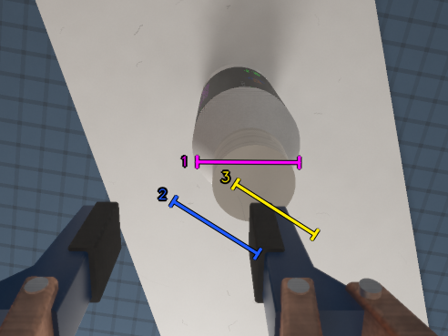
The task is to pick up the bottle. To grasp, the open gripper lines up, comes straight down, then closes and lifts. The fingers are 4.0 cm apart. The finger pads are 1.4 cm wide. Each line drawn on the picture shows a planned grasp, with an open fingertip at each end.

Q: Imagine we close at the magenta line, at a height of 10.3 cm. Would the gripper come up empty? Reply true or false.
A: false
